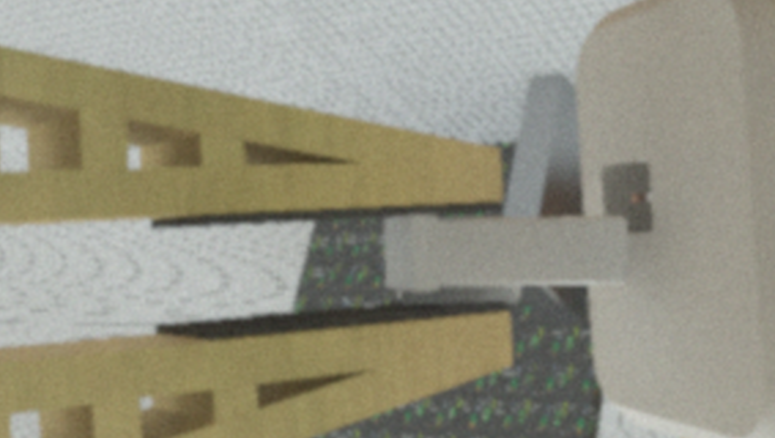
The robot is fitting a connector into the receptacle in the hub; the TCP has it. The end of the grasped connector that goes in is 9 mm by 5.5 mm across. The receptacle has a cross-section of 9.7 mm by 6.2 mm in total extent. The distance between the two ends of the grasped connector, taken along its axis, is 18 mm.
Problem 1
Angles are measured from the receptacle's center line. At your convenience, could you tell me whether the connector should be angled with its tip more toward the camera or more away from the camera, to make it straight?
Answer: Away
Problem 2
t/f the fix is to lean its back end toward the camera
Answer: true
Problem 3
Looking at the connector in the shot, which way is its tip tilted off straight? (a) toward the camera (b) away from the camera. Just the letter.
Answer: a
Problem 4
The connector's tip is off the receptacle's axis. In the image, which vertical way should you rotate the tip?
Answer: Up
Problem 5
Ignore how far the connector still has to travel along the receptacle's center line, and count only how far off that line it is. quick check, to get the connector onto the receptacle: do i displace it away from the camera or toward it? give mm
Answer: away from the camera, 1.7 mm
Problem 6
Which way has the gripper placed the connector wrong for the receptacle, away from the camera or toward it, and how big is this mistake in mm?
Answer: Toward the camera, 1.7 mm.
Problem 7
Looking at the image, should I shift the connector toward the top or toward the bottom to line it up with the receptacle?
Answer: Shift it toward the top of the image.
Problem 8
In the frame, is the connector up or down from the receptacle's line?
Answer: It's down from the line in the frame.
